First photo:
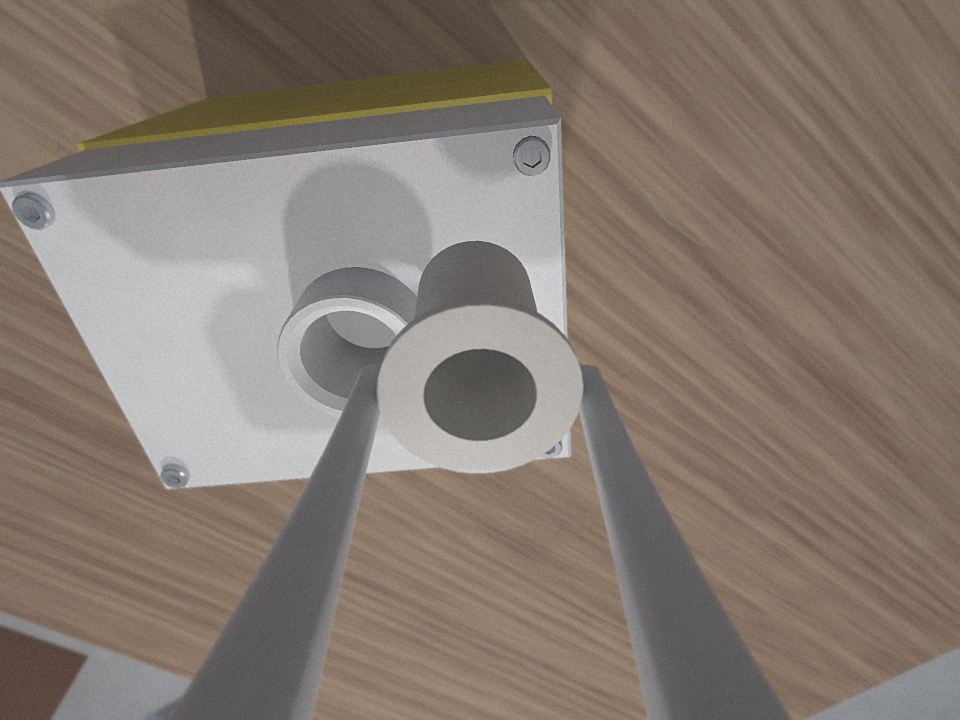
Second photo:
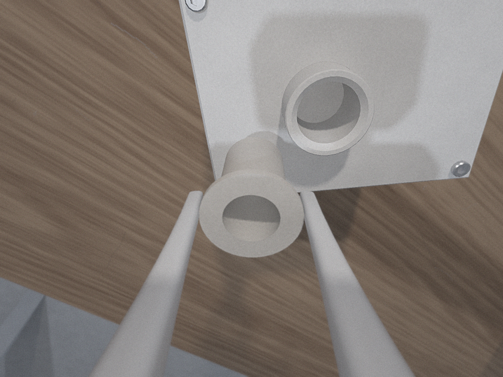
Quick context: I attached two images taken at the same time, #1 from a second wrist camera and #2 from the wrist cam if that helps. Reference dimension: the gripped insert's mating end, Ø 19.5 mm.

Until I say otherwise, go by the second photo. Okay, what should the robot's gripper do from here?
Shift the gripped insert 27.7 mm right and 7.3 mm to the near side. Then guide it straight in.

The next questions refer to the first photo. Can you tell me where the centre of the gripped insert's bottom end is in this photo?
(474, 294)

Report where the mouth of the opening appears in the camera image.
(350, 362)

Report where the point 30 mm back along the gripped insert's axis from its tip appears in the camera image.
(480, 396)

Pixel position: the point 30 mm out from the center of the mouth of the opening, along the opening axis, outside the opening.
(311, 471)

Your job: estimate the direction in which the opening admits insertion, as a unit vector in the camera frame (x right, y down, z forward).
[0.00, -0.53, 0.85]

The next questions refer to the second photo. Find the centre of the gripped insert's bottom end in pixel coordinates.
(254, 164)

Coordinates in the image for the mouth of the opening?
(329, 116)

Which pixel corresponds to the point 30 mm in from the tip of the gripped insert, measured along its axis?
(251, 218)

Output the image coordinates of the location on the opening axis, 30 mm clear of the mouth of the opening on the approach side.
(358, 158)

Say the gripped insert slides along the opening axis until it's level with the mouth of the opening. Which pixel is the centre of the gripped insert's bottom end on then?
(254, 160)

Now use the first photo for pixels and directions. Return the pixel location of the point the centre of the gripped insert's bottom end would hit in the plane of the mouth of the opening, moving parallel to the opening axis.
(474, 287)
